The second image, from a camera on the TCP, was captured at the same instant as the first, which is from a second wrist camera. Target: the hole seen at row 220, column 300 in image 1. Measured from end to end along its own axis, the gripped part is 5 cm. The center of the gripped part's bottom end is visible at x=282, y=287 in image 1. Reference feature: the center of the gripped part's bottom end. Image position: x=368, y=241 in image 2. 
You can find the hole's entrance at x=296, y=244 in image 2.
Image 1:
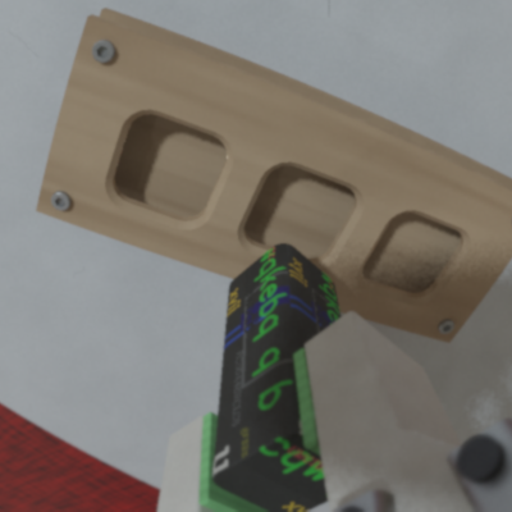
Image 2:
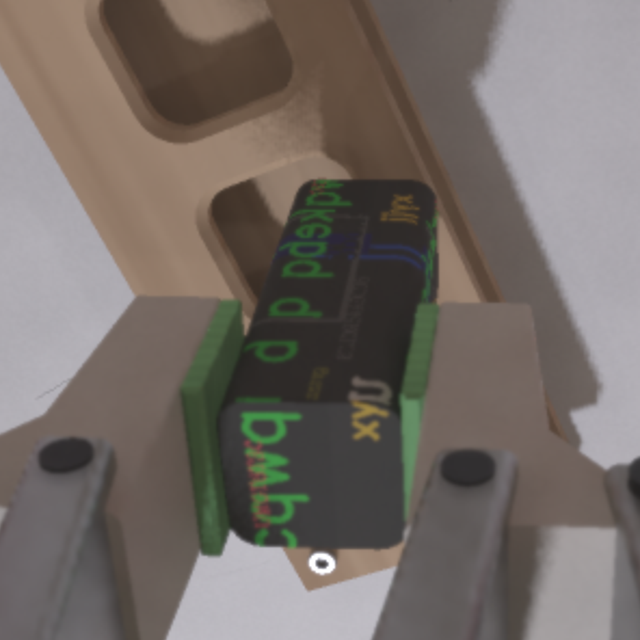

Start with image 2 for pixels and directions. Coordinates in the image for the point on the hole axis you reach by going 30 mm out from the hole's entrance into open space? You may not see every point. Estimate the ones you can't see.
x=253, y=352
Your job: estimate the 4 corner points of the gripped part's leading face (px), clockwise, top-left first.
x=293, y=177, x=436, y=178, x=439, y=303, x=303, y=301
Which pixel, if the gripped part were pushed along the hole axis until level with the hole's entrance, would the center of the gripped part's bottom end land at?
x=376, y=212
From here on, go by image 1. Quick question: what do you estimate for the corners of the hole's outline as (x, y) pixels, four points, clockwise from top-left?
x=275, y=161, x=365, y=196, x=322, y=271, x=237, y=243
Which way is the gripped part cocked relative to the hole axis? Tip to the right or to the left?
right
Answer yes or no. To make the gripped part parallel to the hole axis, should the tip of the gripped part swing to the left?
yes
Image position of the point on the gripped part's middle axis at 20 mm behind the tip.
x=285, y=349
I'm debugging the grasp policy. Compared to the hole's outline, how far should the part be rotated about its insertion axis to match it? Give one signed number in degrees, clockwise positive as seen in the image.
-22.0°
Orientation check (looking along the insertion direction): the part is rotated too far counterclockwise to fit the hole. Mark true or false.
False
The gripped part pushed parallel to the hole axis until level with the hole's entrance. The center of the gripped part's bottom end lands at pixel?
x=279, y=263
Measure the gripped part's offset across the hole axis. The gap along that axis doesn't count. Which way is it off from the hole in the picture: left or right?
Left
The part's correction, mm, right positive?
6.4 mm
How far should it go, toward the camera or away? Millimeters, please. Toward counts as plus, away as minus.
+10.9 mm
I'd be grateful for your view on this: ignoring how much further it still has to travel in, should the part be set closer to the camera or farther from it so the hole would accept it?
closer
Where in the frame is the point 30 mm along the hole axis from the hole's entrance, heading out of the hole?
x=317, y=304
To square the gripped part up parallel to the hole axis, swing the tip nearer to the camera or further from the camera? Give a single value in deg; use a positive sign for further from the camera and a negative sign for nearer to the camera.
-1.2
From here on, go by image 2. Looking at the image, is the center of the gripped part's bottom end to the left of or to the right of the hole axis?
right
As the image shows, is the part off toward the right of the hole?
Yes
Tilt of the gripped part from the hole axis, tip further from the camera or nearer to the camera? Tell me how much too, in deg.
1.7° nearer
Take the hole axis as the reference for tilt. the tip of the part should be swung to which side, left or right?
right
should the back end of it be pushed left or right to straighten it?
left
